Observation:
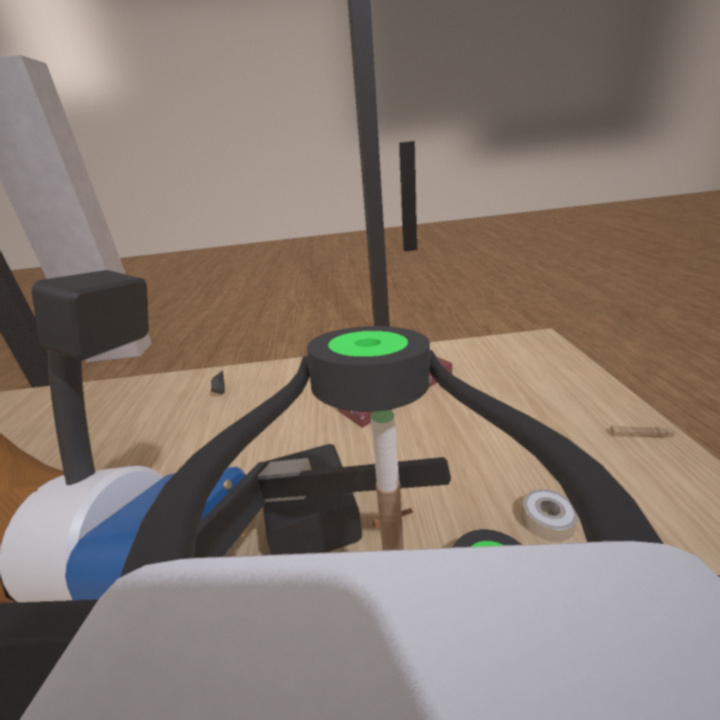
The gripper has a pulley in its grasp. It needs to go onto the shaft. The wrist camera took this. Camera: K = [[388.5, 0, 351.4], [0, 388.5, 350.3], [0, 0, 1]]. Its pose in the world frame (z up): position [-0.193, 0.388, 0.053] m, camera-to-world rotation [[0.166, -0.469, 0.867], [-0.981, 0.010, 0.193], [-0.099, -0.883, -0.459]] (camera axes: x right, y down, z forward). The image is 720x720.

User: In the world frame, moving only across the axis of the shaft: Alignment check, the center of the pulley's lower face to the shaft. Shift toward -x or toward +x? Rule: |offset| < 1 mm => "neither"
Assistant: -x

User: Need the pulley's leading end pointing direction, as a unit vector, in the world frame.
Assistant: [-0.15, 0.02, -0.99]

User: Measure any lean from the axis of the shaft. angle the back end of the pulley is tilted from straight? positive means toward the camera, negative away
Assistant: -8.2°

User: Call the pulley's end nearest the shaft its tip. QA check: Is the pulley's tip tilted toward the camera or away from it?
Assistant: The tip is tilted 8.2° toward the camera.
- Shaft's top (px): (382, 415)
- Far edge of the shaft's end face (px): (381, 408)
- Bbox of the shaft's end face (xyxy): [370, 408, 394, 423]
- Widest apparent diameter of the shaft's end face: 24 px
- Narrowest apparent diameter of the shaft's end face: 15 px
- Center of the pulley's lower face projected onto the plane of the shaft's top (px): (371, 408)

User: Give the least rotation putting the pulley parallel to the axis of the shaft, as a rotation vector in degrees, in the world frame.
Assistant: [-1, -8, 0]

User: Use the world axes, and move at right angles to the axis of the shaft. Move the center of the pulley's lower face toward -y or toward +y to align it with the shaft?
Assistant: -y

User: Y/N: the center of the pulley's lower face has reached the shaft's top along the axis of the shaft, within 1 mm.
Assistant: No
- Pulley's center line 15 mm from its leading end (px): (368, 349)
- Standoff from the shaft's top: 11.7 mm
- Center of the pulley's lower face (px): (369, 384)
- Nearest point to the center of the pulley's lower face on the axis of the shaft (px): (380, 391)

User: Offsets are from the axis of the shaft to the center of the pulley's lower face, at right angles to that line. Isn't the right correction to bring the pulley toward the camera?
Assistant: Yes

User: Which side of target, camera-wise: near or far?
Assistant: Far.

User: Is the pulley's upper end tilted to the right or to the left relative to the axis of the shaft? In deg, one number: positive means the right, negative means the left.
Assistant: +2.6

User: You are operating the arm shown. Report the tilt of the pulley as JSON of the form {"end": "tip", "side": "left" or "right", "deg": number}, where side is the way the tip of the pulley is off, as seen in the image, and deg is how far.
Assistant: {"end": "tip", "side": "left", "deg": 2.6}
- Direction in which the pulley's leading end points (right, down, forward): [0.05, 0.94, 0.33]
